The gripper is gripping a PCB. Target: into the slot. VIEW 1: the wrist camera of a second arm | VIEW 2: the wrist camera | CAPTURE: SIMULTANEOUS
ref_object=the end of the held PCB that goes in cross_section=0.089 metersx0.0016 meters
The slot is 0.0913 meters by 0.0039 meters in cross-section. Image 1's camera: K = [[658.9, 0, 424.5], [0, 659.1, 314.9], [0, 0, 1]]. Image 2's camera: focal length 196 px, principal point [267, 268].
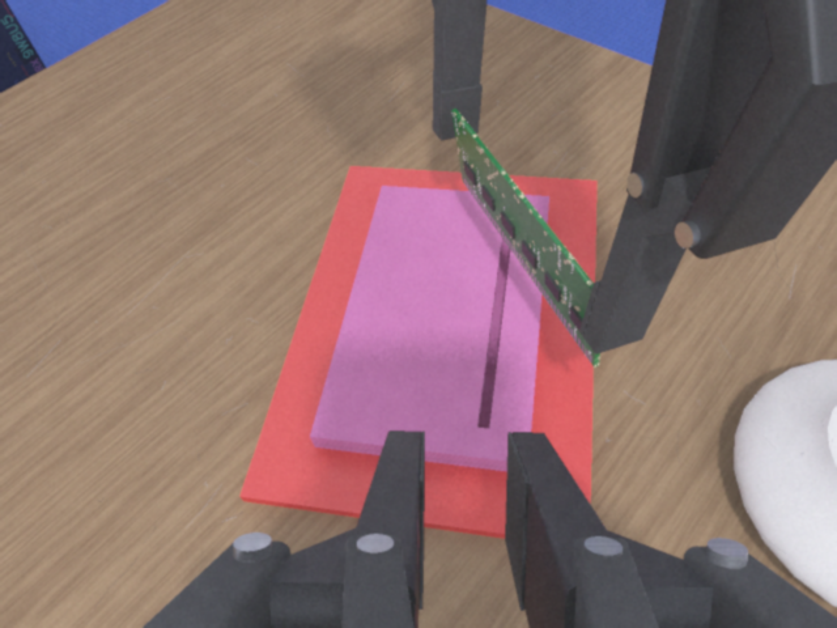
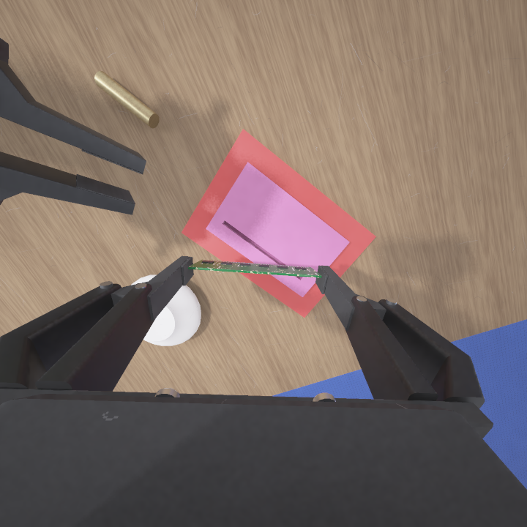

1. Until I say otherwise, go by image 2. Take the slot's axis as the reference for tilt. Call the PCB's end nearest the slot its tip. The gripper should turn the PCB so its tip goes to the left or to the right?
So the tip goes to the right.

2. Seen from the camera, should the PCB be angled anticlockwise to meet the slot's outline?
No

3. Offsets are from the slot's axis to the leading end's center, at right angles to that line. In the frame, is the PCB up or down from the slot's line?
It's down from the line in the frame.

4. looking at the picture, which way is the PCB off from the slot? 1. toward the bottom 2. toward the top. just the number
1

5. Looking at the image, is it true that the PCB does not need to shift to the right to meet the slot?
No

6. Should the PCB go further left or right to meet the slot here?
right

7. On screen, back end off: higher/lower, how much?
Higher, 3.9°

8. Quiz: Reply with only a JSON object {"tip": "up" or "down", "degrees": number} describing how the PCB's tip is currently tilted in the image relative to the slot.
{"tip": "down", "degrees": 3.9}

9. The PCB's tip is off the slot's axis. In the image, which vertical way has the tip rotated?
Down
